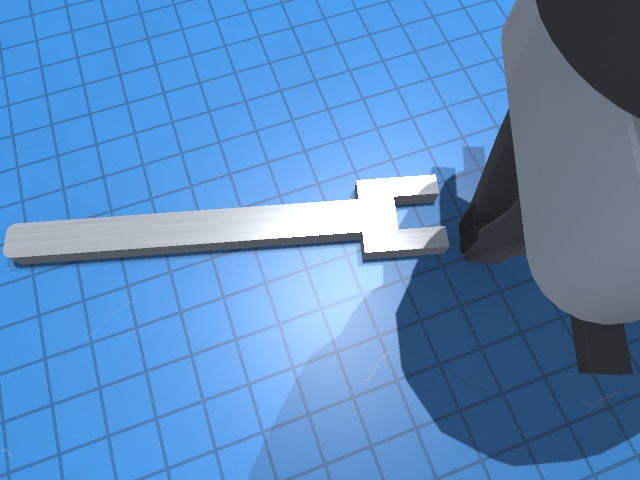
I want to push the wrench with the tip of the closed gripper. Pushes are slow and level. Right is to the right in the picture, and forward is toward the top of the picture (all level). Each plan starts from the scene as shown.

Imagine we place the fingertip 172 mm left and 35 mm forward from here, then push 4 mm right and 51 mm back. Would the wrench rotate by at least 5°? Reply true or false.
true

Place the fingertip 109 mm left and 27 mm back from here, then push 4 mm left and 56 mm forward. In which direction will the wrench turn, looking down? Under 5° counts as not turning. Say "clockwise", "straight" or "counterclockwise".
clockwise

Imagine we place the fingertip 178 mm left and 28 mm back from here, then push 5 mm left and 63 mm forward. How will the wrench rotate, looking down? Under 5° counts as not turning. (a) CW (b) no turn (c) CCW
a

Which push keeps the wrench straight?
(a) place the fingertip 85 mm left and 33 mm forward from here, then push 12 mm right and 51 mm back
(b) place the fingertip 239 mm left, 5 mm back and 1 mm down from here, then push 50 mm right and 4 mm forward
(b)

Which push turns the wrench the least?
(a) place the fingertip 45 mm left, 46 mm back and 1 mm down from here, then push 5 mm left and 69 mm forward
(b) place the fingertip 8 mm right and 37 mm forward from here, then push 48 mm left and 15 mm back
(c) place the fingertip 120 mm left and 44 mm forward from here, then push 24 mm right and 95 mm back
(b)

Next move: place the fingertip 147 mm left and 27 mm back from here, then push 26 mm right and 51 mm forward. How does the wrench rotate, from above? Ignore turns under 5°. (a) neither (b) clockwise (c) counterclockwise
b

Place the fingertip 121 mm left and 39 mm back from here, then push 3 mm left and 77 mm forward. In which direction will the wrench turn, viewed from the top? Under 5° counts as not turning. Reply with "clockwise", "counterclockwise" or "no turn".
clockwise

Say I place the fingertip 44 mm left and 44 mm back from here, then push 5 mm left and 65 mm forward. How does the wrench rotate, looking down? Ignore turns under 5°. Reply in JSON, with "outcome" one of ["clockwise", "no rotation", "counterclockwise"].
{"outcome": "counterclockwise"}

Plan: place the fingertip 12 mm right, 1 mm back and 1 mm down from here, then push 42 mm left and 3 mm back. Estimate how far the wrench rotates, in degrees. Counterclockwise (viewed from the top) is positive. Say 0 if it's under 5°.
0

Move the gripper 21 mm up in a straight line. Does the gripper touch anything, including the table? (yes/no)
no

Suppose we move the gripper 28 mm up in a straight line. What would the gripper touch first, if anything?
Nothing
